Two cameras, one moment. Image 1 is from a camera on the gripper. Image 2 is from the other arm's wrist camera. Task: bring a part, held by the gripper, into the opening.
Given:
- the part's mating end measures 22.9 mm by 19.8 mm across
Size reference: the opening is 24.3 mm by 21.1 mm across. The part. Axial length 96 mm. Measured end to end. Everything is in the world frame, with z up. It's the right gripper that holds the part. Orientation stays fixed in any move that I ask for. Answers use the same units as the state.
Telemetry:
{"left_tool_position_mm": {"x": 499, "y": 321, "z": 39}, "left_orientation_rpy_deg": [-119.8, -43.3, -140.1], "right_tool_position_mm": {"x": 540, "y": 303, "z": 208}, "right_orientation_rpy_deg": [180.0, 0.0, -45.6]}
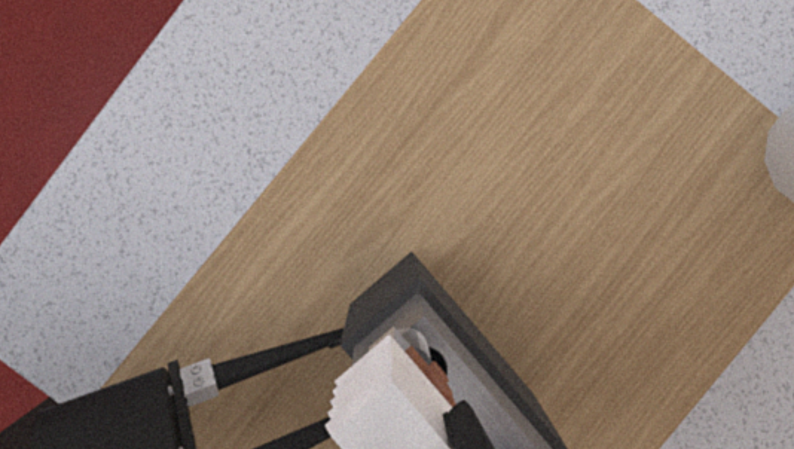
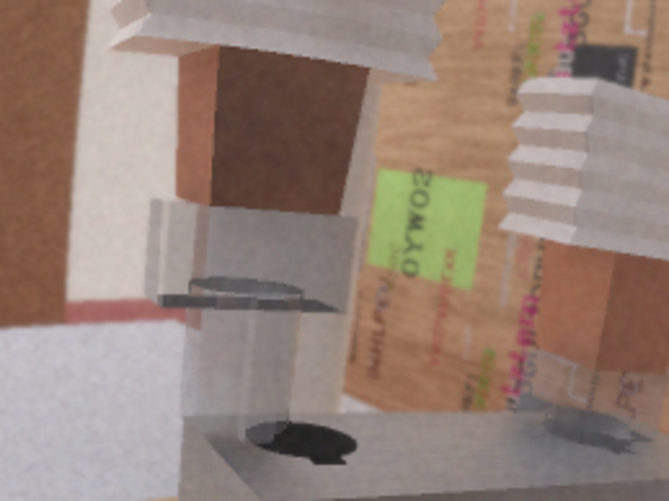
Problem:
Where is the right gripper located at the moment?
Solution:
{"x": 540, "y": 303, "z": 208}
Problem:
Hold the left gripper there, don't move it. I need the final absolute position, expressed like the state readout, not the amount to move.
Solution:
{"x": 499, "y": 321, "z": 39}
